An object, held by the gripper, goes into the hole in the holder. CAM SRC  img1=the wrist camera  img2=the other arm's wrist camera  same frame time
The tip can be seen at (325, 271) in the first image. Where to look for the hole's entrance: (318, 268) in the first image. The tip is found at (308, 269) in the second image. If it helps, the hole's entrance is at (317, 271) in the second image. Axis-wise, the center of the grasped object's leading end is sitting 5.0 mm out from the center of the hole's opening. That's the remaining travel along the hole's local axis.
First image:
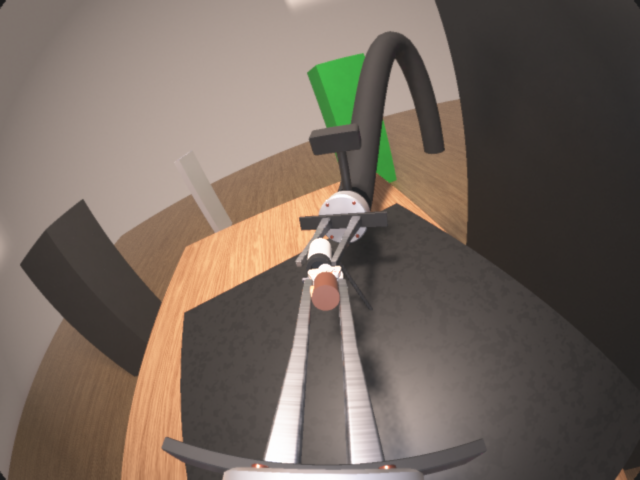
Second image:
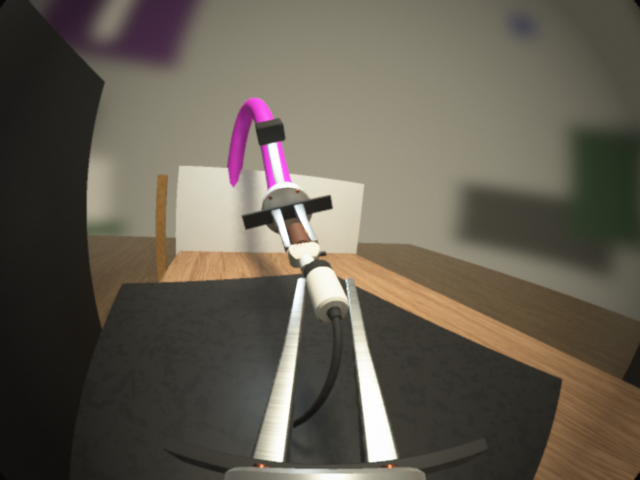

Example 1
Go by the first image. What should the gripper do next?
Swing the object's rear end 10° away from the viewer, pivoting on its tip. Shift the object 5.4 mm to the left and 0.7 mm away from the viewer. Then slide it straight in.
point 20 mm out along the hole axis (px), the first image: (317, 281)
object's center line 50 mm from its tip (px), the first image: (325, 298)
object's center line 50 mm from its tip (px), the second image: (296, 230)
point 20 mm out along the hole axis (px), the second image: (312, 257)
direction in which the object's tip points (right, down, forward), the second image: [0.25, 0.57, -0.78]
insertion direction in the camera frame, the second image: [0.22, 0.43, -0.88]
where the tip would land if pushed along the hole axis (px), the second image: (310, 272)
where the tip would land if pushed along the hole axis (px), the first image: (325, 268)
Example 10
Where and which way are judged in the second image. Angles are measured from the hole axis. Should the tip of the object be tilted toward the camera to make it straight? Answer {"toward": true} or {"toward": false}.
{"toward": true}
